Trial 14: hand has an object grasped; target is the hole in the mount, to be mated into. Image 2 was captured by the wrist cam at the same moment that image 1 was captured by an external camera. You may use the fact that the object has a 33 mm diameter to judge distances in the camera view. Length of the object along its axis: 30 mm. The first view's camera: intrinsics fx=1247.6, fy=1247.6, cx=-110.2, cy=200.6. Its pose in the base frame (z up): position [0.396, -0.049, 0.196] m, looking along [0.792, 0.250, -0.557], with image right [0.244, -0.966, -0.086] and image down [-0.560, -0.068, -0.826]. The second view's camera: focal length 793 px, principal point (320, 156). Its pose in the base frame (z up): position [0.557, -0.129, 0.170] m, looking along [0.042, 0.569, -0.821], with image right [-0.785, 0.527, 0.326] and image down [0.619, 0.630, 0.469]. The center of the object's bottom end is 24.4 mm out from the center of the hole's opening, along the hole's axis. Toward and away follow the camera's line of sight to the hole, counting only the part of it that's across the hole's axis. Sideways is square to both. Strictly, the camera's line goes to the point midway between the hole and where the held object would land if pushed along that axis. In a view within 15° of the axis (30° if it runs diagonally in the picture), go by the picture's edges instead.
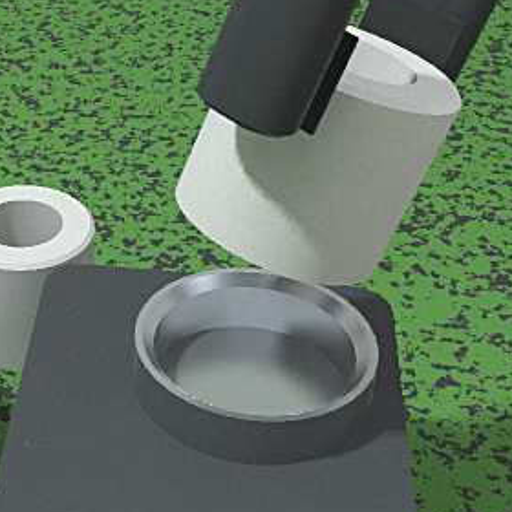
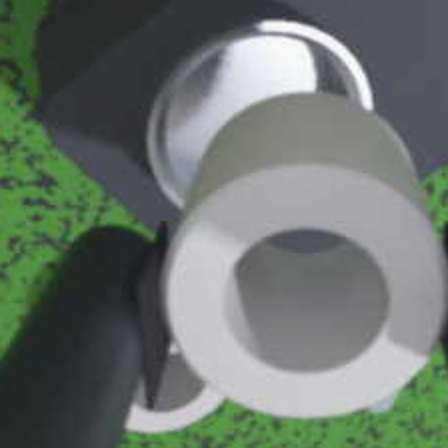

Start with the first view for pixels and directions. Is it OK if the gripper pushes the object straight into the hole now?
Not yet. Tilt the object's back end 17° left and 11° to the near side, pivoting on its leading end. Move the object 1.3 mm left. Then push it straight in.
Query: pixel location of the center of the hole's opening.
(253, 338)
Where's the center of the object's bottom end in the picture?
(273, 225)
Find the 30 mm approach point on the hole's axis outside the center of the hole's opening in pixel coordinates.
(268, 194)
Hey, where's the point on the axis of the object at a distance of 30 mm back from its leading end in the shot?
(354, 57)
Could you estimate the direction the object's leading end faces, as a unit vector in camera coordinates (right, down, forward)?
[-0.25, 0.84, 0.47]
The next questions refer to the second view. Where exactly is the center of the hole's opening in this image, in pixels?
(264, 132)
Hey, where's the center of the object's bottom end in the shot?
(306, 197)
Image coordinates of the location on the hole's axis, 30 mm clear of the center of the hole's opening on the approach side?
(320, 225)
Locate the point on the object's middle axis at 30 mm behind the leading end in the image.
(306, 302)
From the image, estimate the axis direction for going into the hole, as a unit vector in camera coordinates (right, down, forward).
[-0.33, -0.47, 0.82]
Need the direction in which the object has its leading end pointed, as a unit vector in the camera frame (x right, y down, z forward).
[-0.02, -0.35, 0.94]
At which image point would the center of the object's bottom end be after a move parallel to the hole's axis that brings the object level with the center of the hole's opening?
(262, 125)
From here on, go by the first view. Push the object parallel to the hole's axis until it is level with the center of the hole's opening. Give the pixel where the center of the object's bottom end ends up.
(261, 341)
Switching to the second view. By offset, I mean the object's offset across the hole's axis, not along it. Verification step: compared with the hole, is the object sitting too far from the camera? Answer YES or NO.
NO
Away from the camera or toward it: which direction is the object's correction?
Away from the camera.
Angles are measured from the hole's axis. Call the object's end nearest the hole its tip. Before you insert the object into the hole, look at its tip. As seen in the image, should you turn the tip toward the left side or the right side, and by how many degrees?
The left side, 12 degrees
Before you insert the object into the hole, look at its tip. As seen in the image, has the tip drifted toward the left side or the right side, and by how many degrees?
The right side, 12 degrees
